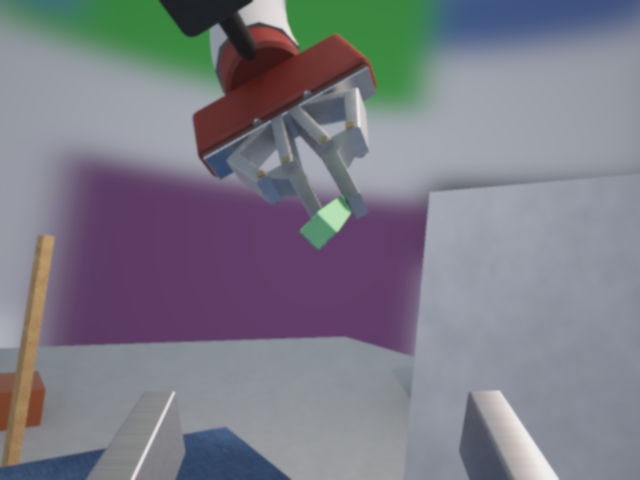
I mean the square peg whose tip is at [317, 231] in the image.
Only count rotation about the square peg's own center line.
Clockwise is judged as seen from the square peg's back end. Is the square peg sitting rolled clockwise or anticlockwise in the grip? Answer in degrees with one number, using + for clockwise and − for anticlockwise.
17
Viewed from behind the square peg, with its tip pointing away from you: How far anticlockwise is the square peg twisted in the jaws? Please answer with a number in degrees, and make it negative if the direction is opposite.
-17
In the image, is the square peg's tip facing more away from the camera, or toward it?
Toward
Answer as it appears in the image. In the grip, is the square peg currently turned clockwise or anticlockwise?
Anticlockwise
